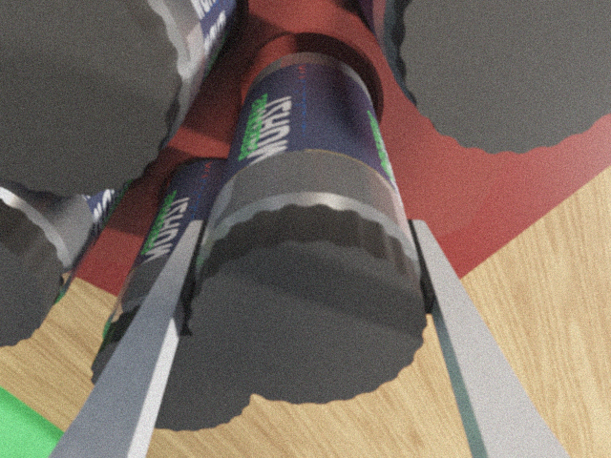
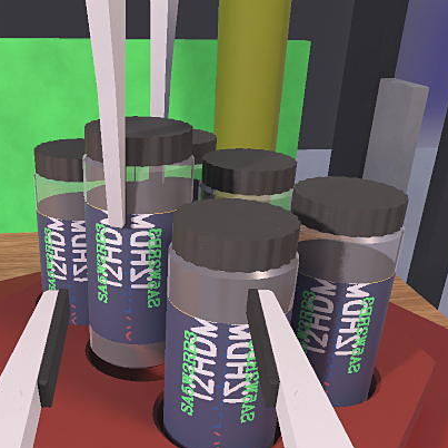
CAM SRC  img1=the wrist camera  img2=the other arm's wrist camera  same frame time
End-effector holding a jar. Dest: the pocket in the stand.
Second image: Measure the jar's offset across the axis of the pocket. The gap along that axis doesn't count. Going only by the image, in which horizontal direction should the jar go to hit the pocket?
Rightward
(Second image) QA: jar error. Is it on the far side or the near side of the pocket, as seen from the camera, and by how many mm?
Far side, 0.7 mm
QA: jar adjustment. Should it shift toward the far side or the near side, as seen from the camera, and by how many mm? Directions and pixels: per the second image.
Near side, 0.7 mm
